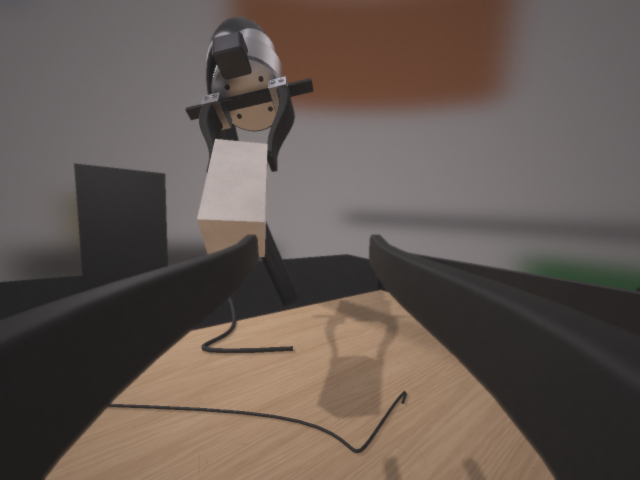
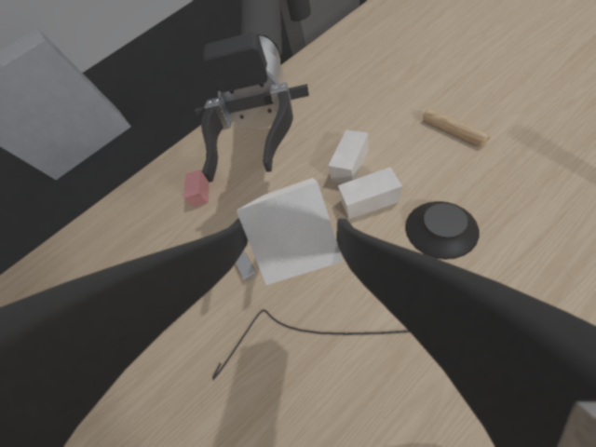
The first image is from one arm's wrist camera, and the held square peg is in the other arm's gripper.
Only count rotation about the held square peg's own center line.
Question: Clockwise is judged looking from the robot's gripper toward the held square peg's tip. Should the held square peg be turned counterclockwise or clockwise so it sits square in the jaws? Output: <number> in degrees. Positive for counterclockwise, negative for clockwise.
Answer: -19
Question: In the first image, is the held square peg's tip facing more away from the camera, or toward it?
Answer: toward
